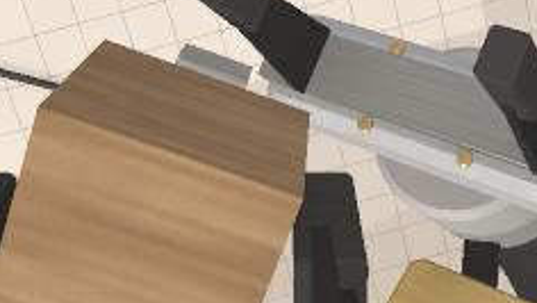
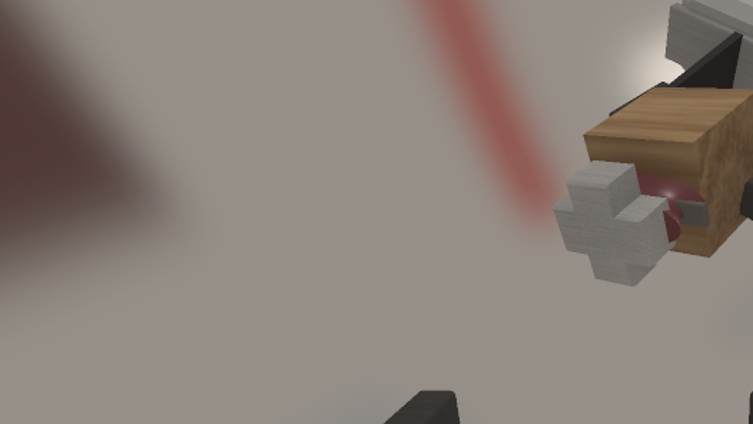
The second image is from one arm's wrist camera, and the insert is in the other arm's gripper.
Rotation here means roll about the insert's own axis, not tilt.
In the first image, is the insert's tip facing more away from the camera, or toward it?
away
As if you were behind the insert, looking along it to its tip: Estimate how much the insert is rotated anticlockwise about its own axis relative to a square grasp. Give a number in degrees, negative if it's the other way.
-20
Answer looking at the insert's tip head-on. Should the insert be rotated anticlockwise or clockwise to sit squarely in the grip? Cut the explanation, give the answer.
clockwise
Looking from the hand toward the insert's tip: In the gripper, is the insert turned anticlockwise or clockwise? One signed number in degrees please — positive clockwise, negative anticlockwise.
20
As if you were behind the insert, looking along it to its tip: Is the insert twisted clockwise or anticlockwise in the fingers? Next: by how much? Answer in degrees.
clockwise, 20 degrees
